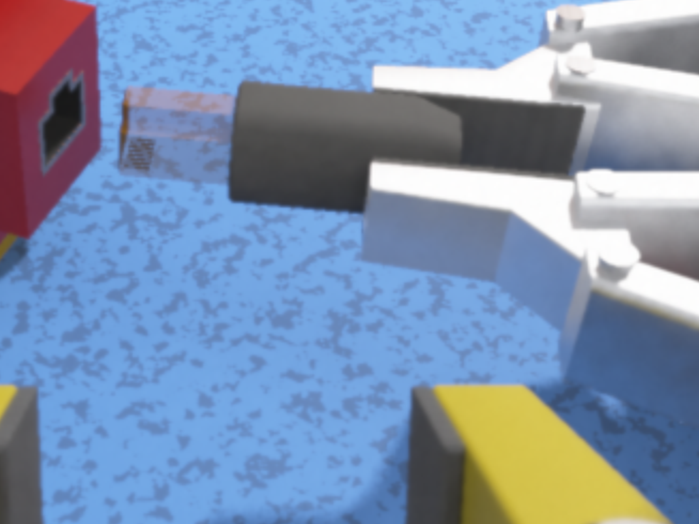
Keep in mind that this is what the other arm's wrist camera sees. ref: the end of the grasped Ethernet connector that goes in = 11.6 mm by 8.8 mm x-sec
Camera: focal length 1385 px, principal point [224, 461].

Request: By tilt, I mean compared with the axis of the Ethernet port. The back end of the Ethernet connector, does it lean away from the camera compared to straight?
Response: Yes

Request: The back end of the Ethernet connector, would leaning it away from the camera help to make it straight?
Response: No

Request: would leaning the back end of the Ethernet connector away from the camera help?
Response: no

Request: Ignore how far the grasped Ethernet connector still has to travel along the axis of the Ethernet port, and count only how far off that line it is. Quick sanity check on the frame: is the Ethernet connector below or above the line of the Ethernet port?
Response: Above

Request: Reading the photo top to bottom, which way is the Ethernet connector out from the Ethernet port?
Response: Toward the top

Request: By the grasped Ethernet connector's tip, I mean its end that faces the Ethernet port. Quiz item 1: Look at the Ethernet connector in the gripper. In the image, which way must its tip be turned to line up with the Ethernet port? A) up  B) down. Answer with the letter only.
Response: A

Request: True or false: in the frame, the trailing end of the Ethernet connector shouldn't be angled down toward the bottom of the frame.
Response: False
